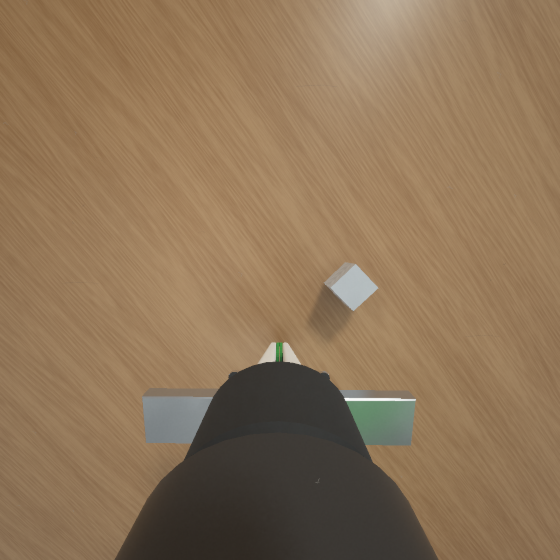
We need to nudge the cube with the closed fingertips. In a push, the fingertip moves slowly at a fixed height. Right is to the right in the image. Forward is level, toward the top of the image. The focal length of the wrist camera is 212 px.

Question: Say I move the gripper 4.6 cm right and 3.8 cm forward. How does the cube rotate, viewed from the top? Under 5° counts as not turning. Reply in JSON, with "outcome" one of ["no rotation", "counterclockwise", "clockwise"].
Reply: {"outcome": "counterclockwise"}

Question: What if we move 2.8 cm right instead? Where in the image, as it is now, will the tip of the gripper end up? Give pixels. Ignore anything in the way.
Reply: (321, 353)

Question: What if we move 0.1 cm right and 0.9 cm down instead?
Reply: (280, 347)

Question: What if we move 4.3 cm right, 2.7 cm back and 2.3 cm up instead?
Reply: (355, 417)

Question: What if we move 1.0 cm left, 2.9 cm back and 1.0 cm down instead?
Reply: (266, 385)
